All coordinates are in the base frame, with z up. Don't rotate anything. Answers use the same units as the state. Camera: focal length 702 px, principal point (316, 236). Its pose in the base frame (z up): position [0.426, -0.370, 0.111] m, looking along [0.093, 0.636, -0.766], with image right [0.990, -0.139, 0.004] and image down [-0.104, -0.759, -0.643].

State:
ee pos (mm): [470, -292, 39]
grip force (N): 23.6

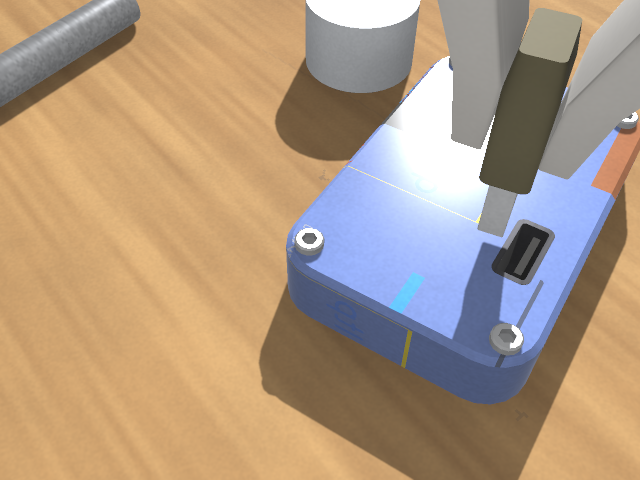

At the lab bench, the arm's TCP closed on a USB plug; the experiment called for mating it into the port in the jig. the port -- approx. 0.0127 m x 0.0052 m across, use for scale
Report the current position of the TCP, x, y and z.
[470, -292, 39]
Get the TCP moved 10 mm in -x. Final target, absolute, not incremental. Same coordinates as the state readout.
[460, -292, 39]
